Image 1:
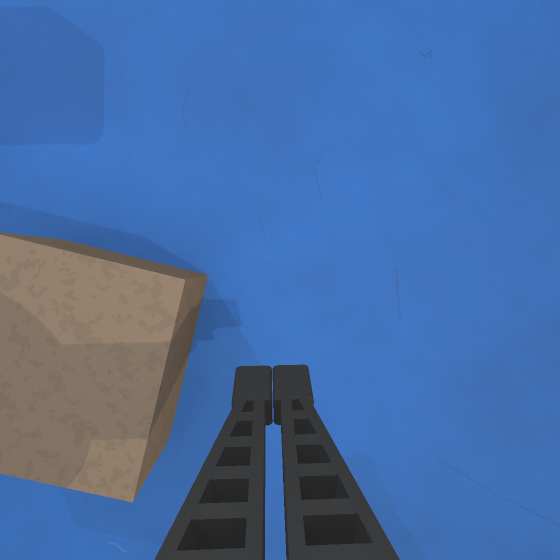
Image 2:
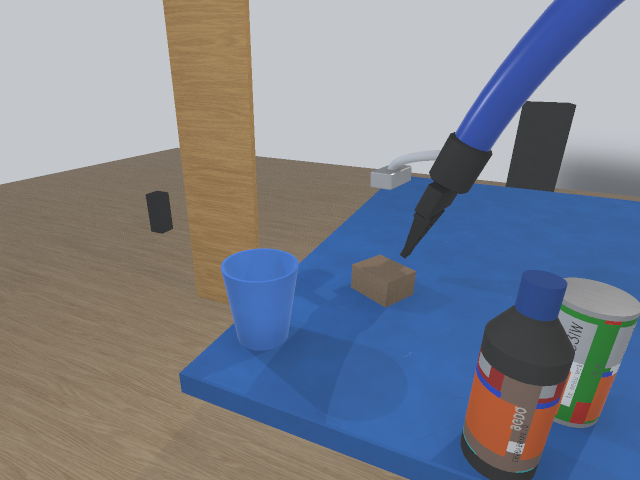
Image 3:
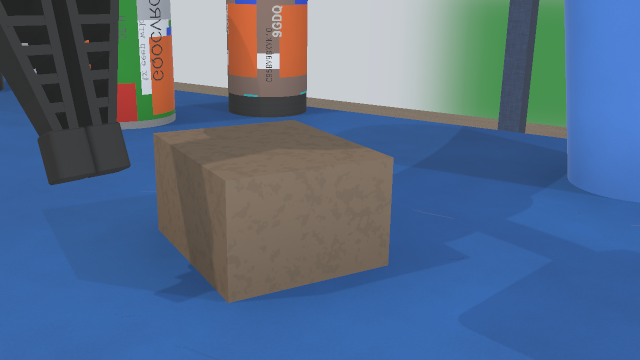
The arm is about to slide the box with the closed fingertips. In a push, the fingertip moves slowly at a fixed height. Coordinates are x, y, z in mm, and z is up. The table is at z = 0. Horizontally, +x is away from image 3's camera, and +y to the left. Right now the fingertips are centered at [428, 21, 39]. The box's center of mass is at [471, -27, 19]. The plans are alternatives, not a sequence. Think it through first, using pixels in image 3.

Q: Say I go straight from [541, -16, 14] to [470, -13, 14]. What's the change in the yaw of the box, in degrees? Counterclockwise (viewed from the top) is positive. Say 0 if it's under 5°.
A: Center of mass: [266, 196]
Path: [254, 161] to [227, 210]
Looking along the push, its line passes 14 mm right of the center of mass.
Pushing on the right turns it counterclockwise.
Answer: 19

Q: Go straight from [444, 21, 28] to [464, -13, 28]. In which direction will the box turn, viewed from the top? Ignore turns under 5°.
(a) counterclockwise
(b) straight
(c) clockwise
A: Center of mass: [266, 196]
Path: [110, 195] to [224, 180]
Looking along the push, its line passes 1 mm left of the center of mass.
That leaves almost no lever to turn it.
Answer: b
